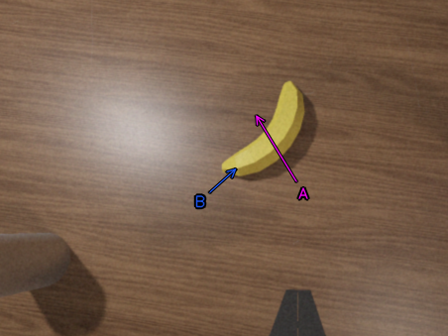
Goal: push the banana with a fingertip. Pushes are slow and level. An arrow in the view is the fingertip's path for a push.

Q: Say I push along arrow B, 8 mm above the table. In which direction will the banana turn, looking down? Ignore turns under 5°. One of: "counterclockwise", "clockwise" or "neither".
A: neither
